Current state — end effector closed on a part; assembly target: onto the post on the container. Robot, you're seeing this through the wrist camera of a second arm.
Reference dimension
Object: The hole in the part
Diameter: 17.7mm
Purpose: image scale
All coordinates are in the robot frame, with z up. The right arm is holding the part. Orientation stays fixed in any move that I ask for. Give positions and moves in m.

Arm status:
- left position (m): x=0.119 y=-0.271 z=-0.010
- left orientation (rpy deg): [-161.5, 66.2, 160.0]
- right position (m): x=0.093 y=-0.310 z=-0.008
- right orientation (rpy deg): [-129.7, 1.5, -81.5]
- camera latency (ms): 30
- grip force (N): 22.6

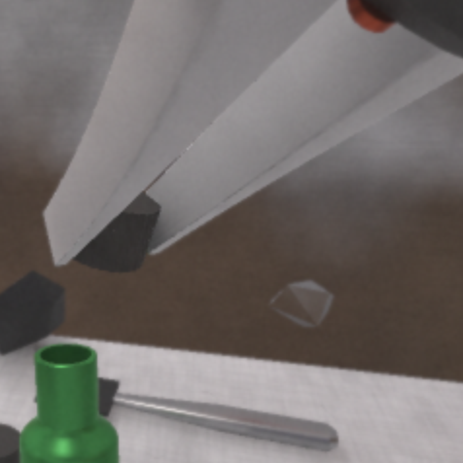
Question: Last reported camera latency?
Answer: 30 ms
